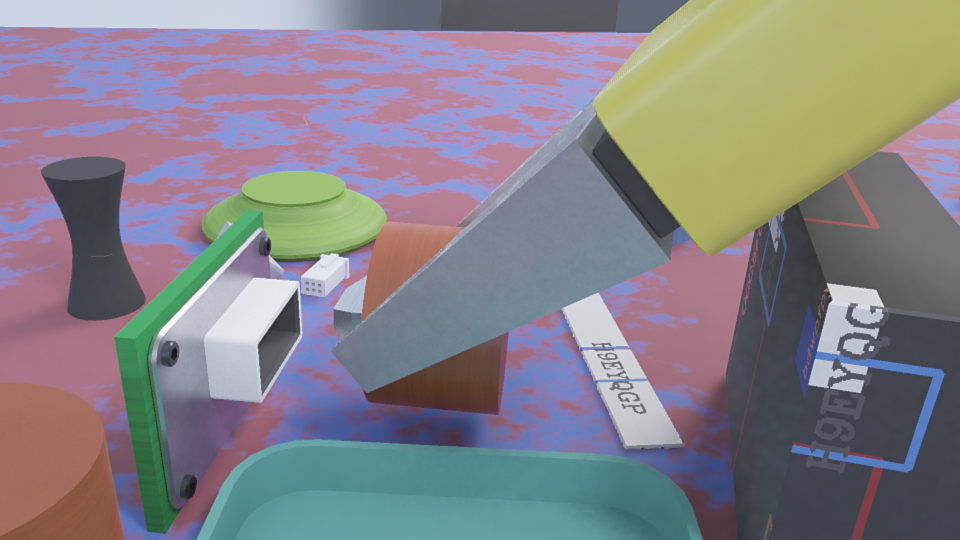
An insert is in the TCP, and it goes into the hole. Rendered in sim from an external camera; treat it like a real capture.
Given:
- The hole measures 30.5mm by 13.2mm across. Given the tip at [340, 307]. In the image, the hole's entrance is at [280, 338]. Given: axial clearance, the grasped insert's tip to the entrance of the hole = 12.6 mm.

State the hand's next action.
Turn the insert 3° counterclockwise, as seen from its back end. Move the insert 9.8 mm down in the image and 10.5 mm toward the camera. Then guide it straight in.
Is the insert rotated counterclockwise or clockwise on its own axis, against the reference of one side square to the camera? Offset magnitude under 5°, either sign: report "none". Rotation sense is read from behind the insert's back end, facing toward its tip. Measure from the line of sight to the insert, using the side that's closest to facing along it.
Counterclockwise
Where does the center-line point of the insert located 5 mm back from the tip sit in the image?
[357, 309]
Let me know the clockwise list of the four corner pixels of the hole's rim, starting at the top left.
[297, 291], [299, 332], [262, 391], [259, 346]
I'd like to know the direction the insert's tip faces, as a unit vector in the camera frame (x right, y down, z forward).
[-0.99, -0.08, 0.08]
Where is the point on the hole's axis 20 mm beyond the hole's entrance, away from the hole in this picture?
[354, 345]
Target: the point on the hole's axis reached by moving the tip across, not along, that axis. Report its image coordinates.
[327, 343]
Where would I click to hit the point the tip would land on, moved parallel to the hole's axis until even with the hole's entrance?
[296, 304]
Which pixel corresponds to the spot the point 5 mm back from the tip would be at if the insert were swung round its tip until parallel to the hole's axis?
[357, 309]
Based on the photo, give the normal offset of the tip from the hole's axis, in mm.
14.4 mm
